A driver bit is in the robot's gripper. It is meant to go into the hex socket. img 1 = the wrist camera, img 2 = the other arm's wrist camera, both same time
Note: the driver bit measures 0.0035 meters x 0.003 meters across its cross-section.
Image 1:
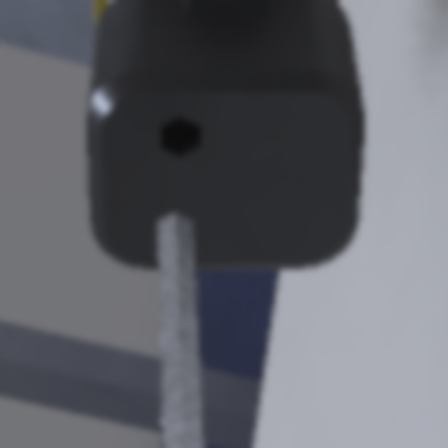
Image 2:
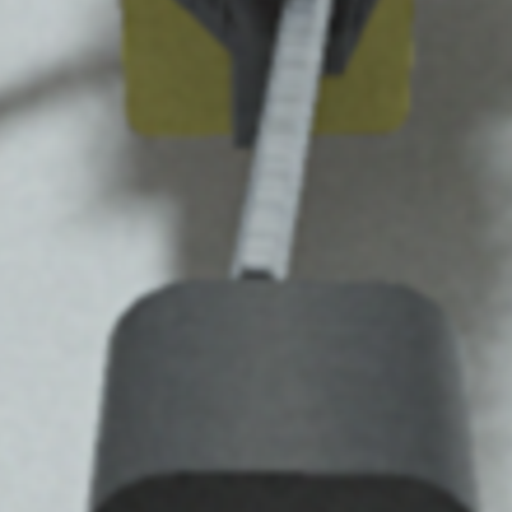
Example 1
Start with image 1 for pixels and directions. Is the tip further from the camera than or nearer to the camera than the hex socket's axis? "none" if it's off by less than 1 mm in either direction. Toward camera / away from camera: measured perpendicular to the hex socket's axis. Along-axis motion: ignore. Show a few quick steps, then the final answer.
Image 1: tip at (175, 227), hex socket at (180, 137)
Image 2: tip at (256, 286), hex socket at (207, 395)
Let g be the gap along the axis, d the offset away from image 1's camera, and s the offset to the right in image 1
s ≈ -0.3 mm
In image 1 it looks 8.0 mm out along the axis: 0.46 g + 0.89 d = 8.0
In image 2 it looks 7.2 mm out along the axis: 0.56 g + 0.07 d - 0.83 s = 7.2
Solving: g = 12.1 mm, d = 2.8 mm
Answer: further
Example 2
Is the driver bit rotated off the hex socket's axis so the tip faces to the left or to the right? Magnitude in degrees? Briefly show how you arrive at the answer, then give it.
Tip at (175, 227)
20 mm back along its center line: (180, 368)
If it were straight, that would be at (173, 353)
The difference has a component of 7.0 px to the right
At about 12.27 px/mm, that's 7.0 / 12.27 = 0.6 mm
Its back end leans asin(0.6 / 20) = 2° that way, so its tip points to the left
Answer: left, 2 degrees
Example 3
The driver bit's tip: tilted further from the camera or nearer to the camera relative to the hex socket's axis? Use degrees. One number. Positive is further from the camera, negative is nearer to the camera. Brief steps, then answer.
If it were straight, the driver bit would be seen about 30° from end-on
It's seen about 35° from end-on
Its back end leans 35 - 30 = 5° further from the camera, so its tip points nearer to the camera
Answer: -5
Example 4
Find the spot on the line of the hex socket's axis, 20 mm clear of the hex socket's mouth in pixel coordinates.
(179, 248)
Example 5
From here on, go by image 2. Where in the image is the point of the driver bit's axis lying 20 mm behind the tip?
(281, 147)
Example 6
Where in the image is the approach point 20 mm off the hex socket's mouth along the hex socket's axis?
(217, 228)
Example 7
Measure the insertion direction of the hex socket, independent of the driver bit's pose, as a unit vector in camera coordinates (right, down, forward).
[-0.01, 0.65, -0.76]
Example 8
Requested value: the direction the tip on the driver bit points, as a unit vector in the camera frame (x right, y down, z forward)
[-0.08, 0.63, -0.77]
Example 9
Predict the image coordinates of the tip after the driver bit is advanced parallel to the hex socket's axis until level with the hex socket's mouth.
(252, 390)
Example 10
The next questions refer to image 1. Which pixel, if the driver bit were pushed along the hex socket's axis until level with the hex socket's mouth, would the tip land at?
(176, 163)
